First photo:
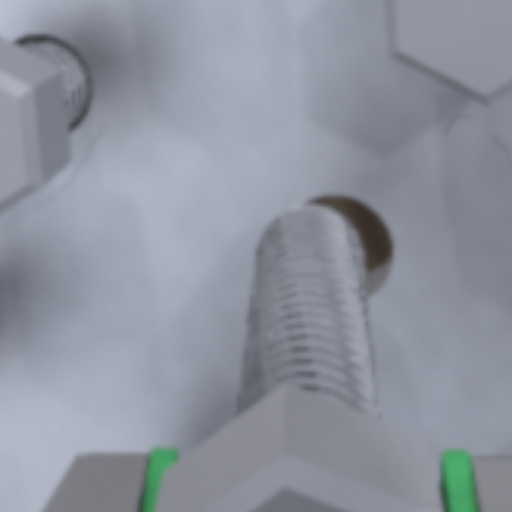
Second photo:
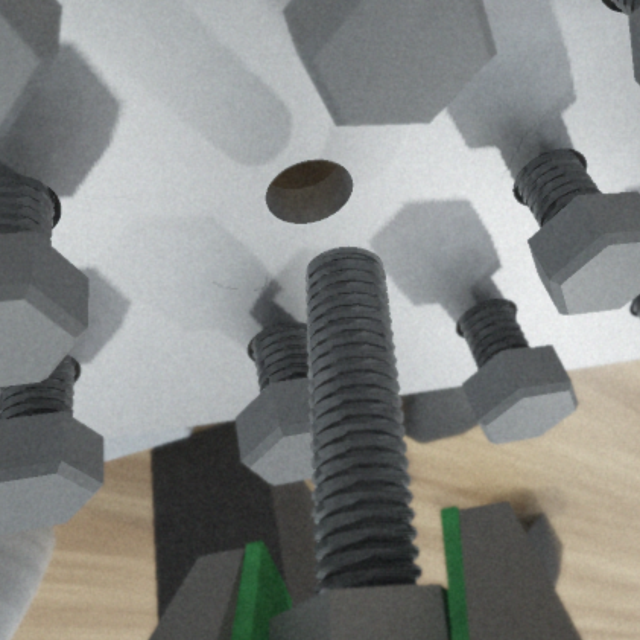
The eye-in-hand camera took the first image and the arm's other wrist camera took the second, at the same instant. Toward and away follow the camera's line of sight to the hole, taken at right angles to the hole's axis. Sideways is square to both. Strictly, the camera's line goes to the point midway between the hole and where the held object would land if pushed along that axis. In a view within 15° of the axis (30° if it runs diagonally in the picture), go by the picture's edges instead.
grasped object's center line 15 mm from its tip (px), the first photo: (308,362)
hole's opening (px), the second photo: (309,192)
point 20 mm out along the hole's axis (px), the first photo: (288,382)
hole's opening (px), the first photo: (337,249)
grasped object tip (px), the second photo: (344,269)
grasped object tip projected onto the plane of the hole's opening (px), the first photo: (327,210)
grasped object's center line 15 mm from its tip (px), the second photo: (356,416)
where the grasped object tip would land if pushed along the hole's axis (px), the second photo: (326,209)

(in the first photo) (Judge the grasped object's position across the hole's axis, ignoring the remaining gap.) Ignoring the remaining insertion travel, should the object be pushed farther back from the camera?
Yes.

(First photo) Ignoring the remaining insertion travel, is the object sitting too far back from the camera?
No.
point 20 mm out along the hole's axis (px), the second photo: (357,359)
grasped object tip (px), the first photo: (309,253)

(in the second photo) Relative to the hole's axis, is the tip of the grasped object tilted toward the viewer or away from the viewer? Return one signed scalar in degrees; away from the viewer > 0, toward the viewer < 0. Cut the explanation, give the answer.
-1
